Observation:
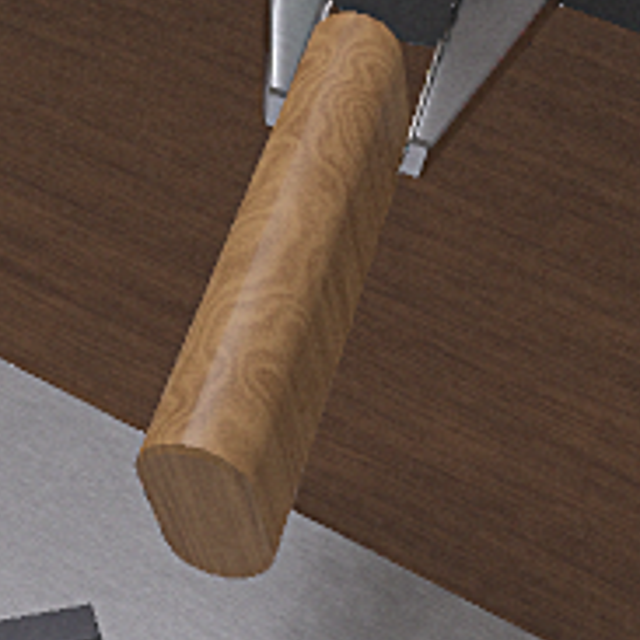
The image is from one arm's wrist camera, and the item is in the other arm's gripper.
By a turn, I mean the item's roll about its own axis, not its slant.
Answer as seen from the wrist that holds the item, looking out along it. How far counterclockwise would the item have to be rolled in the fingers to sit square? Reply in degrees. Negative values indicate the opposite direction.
20
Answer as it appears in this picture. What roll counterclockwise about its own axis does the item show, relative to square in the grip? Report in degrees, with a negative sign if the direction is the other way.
20
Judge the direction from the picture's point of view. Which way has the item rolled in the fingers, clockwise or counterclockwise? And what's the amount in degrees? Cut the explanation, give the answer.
Counterclockwise, 20 deg
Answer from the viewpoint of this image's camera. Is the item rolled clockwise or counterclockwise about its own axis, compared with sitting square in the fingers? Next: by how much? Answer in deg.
Counterclockwise, 20 deg
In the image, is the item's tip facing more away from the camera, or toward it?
Toward
